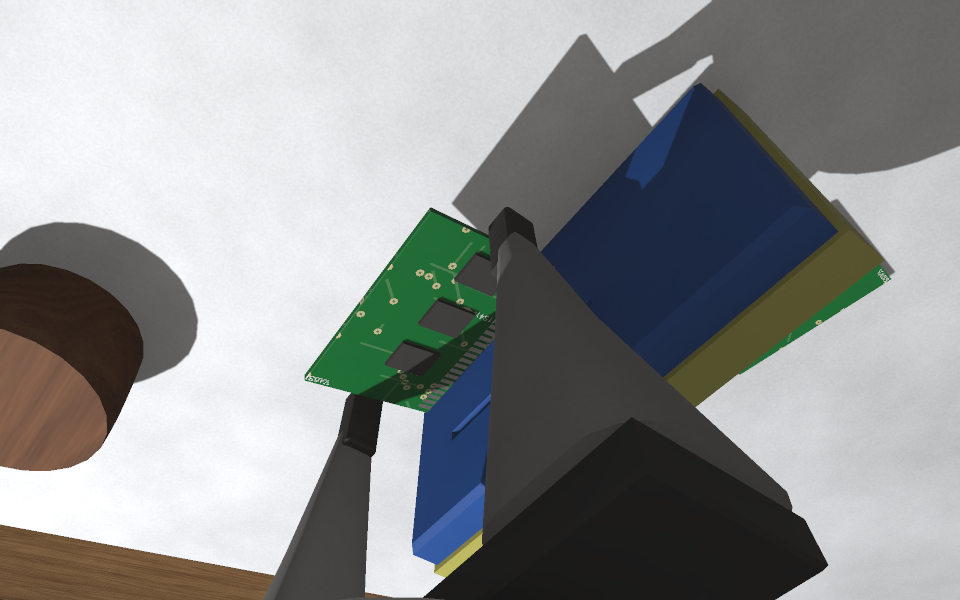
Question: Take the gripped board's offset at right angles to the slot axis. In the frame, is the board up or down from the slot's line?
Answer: It's up from the line in the frame.
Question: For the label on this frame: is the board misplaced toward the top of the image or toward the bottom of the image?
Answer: Top
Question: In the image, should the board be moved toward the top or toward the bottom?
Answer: Bottom
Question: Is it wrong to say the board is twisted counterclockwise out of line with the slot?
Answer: No
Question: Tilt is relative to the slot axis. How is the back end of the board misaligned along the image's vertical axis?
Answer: Tilted down
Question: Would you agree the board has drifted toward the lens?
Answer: No
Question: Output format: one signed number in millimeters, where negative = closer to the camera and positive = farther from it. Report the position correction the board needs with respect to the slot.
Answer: -4
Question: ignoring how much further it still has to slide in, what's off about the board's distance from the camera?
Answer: it's too far
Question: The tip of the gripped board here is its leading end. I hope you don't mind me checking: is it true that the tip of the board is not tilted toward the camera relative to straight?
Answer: Yes
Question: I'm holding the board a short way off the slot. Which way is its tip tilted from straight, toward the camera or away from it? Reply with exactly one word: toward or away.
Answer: away
